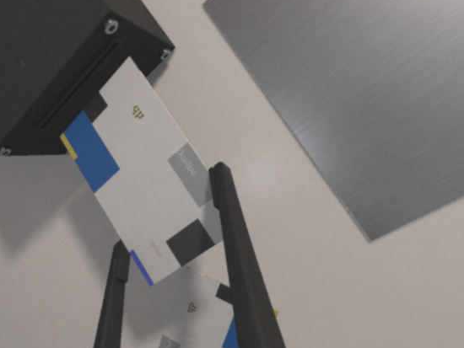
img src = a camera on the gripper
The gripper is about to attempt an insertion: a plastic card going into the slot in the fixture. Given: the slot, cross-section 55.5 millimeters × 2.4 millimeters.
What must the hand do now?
Tilt the plastic card's tail end 2° away from the viewer, pivoting on its tip. Turn it 3° clockwise, as seen from its tail end. Shift the plastic card 3.5 mm to the left and 4.8 mm toward the viewer. Then slide it straight in.
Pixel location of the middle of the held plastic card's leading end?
(92, 99)
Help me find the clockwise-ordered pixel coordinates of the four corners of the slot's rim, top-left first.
(115, 42), (118, 44), (43, 128), (39, 128)
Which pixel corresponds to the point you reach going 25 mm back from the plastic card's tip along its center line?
(119, 142)
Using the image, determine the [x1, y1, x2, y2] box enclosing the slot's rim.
[39, 42, 118, 128]
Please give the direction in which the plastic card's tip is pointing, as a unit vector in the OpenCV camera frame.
[-0.53, -0.83, 0.19]
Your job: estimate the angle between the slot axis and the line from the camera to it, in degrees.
60
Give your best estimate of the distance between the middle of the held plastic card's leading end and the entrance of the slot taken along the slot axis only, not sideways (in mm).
6.0
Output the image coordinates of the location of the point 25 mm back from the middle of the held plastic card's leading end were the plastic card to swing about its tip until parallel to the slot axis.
(121, 142)
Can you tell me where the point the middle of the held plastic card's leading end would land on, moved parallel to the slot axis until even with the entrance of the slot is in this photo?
(85, 89)
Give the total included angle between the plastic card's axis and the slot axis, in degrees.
2
